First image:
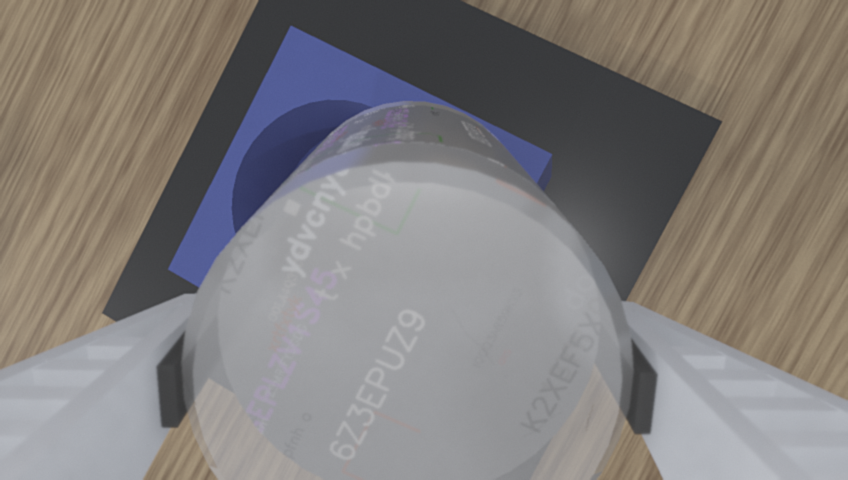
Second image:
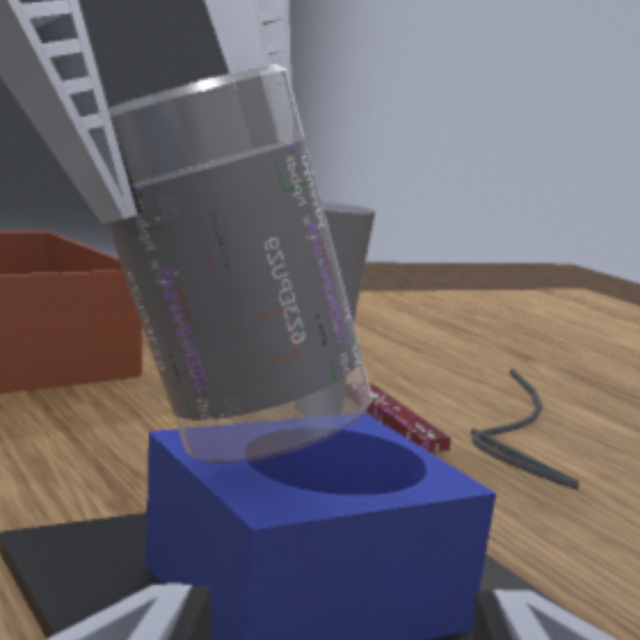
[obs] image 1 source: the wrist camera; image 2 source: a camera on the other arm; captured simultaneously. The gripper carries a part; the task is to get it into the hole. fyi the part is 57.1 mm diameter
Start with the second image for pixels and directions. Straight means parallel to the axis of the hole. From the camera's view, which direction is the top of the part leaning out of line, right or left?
Left
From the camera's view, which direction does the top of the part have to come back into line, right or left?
Right
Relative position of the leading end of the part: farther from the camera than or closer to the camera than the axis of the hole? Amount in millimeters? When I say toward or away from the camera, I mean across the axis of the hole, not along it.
closer, 20.2 mm
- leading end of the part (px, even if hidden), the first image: (412, 214)
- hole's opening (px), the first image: (330, 203)
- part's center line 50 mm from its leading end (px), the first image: (410, 278)
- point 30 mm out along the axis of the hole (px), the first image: (292, 193)
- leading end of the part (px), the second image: (280, 426)
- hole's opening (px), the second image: (336, 458)
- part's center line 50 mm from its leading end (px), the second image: (229, 259)
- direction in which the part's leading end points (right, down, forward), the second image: [0.25, 0.89, 0.38]
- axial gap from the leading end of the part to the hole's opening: 16.2 mm
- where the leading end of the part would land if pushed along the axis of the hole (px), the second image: (276, 477)
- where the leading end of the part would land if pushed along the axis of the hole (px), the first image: (423, 219)
